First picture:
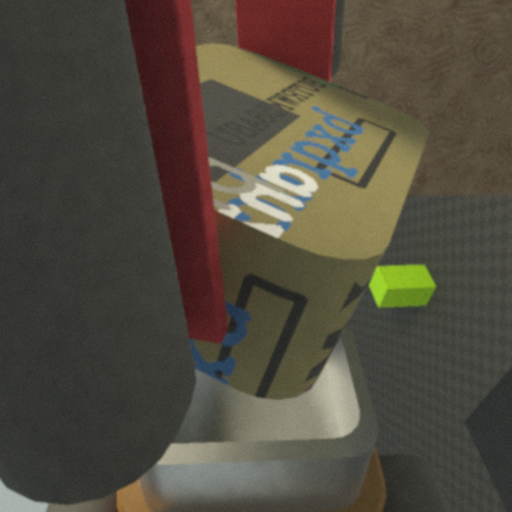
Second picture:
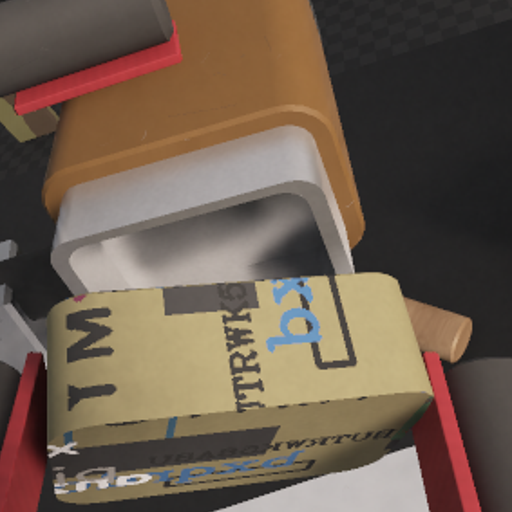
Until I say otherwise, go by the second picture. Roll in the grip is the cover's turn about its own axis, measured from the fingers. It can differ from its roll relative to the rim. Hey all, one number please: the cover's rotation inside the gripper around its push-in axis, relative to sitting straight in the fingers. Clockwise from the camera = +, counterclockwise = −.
8°
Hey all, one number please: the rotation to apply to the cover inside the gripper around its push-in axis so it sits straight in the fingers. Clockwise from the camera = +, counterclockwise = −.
-8°
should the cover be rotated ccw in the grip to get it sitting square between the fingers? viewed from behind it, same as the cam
yes
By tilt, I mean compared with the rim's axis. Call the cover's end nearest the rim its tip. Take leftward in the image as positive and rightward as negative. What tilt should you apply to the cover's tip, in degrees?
-7°
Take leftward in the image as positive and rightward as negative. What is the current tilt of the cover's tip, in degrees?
7°
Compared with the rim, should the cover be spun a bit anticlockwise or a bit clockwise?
anticlockwise
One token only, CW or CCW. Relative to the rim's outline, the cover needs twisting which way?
CCW
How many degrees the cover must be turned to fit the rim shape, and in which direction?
25° counterclockwise
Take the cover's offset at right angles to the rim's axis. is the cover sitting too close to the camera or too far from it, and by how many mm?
too close to the camera, 1.9 mm
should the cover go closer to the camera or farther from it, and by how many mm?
farther from the camera, 1.9 mm
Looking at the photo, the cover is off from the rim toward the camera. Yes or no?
Yes
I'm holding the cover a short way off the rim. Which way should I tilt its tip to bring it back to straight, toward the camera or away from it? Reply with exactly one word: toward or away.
away
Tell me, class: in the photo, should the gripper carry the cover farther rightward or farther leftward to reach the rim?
It should carry it farther leftward.
